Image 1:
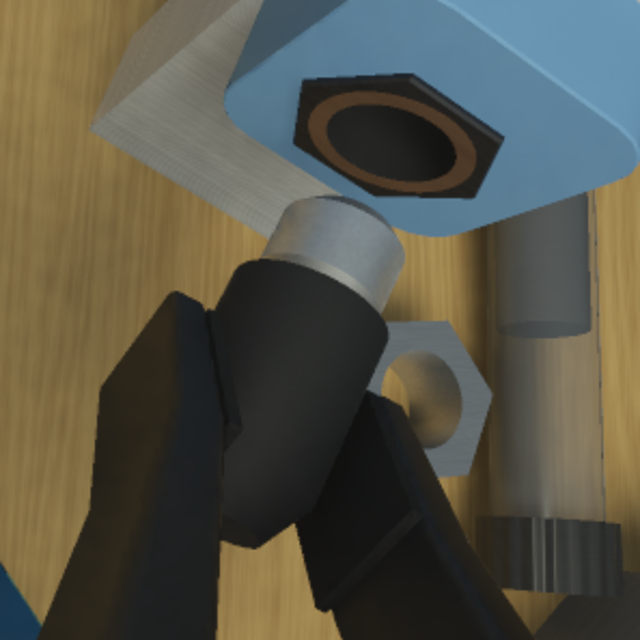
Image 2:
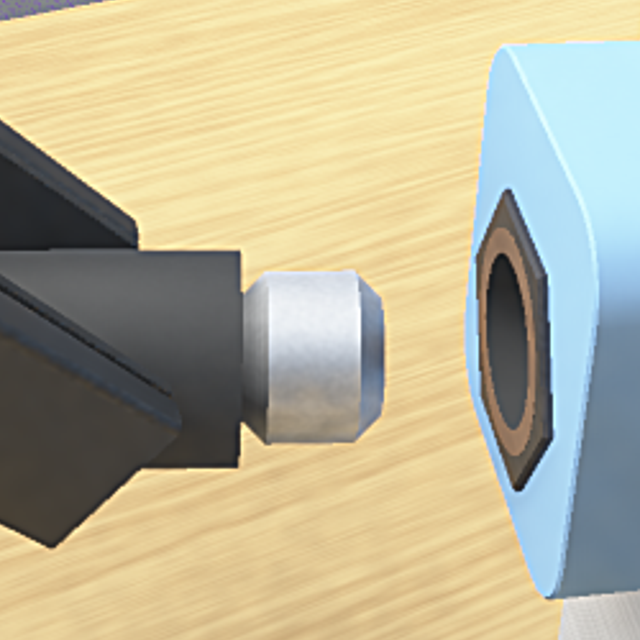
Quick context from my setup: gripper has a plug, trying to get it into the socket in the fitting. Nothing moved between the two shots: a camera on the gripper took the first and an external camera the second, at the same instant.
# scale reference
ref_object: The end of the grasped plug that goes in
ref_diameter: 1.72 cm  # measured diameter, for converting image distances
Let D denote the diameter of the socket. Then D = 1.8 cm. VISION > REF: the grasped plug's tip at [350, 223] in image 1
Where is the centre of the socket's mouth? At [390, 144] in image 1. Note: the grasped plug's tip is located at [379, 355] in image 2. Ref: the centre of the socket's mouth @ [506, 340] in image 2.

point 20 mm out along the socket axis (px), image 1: [345, 269]
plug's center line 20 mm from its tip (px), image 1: [290, 347]
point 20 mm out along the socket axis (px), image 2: [311, 355]
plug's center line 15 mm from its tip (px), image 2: [229, 357]
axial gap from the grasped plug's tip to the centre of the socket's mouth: 12.9 mm
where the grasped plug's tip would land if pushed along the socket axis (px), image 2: [503, 346]
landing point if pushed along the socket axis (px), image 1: [378, 144]
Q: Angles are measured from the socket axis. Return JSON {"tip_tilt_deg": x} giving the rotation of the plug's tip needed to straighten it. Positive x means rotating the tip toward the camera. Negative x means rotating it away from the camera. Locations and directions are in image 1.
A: {"tip_tilt_deg": 3}
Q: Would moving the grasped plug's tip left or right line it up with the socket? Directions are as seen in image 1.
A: right
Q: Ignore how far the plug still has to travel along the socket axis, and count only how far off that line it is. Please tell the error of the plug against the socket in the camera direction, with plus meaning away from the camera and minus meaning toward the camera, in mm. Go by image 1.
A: +0.8 mm
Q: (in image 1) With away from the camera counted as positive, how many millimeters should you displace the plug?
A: -0.8 mm
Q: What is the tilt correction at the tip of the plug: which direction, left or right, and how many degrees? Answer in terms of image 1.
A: Left, 5°
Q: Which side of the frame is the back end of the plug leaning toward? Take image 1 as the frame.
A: Left
